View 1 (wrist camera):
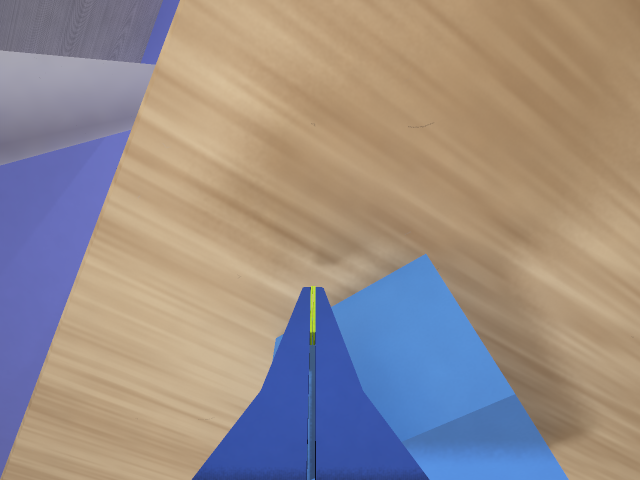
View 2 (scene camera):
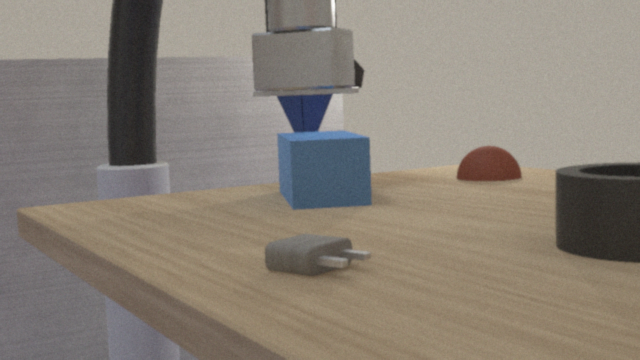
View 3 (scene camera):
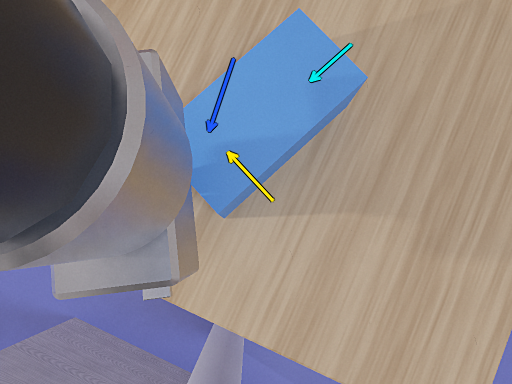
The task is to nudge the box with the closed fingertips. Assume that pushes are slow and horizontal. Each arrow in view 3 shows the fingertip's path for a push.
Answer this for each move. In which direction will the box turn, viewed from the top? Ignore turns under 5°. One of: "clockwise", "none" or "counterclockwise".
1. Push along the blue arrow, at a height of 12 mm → counterclockwise
